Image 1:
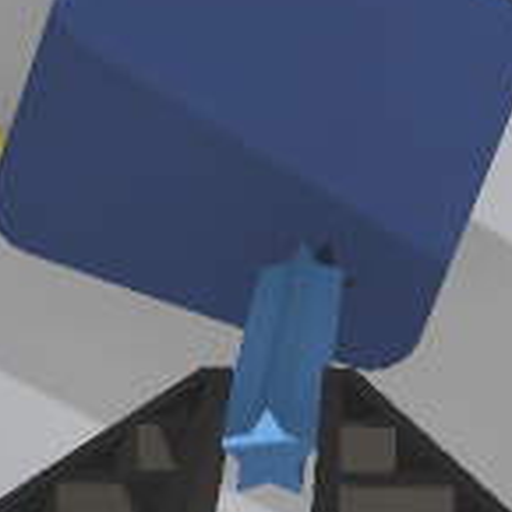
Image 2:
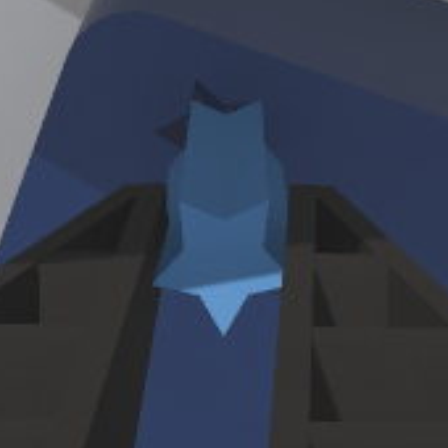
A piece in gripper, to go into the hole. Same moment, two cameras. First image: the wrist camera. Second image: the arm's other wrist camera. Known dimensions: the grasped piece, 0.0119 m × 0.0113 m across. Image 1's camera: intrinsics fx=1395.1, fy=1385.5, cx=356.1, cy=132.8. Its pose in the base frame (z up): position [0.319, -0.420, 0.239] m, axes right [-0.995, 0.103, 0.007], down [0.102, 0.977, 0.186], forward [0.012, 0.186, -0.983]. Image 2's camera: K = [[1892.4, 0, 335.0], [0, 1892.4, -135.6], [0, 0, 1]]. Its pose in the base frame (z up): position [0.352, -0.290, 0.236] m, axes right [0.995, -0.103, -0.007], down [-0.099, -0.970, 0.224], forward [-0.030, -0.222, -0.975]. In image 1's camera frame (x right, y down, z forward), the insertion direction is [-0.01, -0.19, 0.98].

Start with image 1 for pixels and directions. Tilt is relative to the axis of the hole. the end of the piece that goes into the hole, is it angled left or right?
right
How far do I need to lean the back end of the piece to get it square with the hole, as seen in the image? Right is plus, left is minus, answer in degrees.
3°
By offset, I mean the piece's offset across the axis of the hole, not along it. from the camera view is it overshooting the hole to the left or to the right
to the left
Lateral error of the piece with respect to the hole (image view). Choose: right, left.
Left
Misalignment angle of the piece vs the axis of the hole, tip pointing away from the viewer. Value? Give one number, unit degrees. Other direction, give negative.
-10
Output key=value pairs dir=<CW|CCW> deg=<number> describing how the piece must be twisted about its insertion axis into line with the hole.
dir=CW deg=20
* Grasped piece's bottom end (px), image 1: [303, 281]
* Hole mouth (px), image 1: [314, 280]
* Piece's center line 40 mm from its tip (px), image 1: [272, 433]
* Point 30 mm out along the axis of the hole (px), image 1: [308, 351]
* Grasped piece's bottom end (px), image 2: [226, 146]
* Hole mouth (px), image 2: [213, 134]
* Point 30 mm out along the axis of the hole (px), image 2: [190, 253]
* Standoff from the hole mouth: 2.1 mm
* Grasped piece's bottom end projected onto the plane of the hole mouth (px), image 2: [227, 139]
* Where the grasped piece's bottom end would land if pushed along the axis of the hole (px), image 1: [303, 276]
